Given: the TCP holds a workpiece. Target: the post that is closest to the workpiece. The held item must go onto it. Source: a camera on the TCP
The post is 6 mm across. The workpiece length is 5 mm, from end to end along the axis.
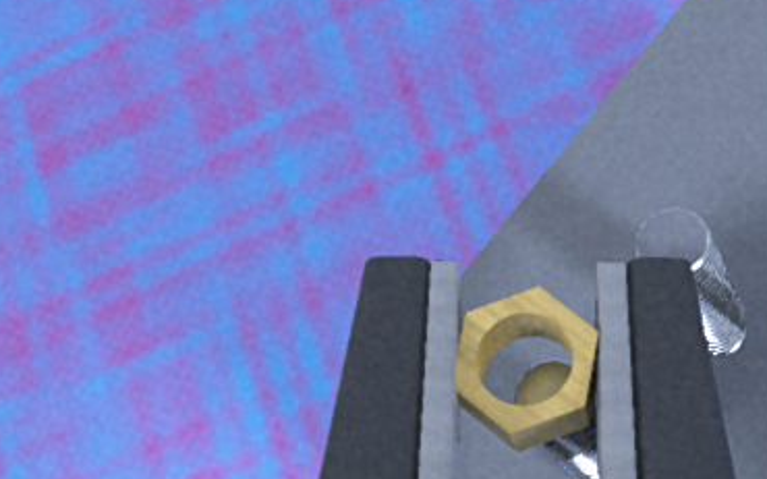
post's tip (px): (550, 395)
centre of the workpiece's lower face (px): (532, 381)
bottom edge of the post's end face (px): (550, 432)
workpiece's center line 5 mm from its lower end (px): (524, 359)
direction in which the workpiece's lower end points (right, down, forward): [0.11, 0.38, 0.92]
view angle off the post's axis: 23.4 degrees
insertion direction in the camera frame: [0.27, 0.38, 0.89]
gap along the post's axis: 4 mm
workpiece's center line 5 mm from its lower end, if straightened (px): (513, 359)
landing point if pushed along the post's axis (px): (544, 395)

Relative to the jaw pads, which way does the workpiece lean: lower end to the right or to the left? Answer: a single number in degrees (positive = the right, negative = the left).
6.1

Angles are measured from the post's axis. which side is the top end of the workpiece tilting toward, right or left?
right
